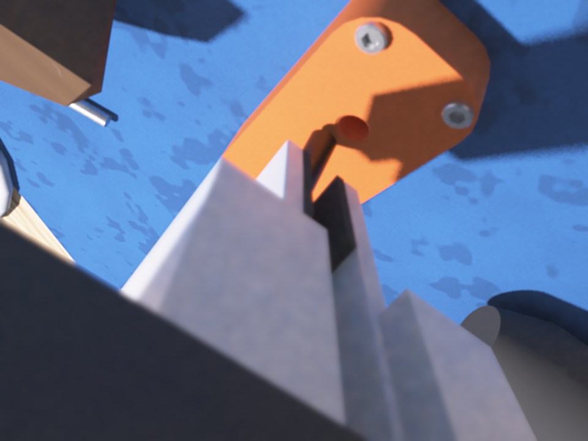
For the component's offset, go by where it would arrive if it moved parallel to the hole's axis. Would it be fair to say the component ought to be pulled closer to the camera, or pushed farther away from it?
pulled
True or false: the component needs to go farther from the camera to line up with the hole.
False
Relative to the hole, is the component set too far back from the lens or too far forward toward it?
Too far back from the lens, 4.0 mm.
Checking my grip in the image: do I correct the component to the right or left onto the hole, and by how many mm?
Right, 4.5 mm
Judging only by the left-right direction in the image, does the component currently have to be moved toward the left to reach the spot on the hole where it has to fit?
No
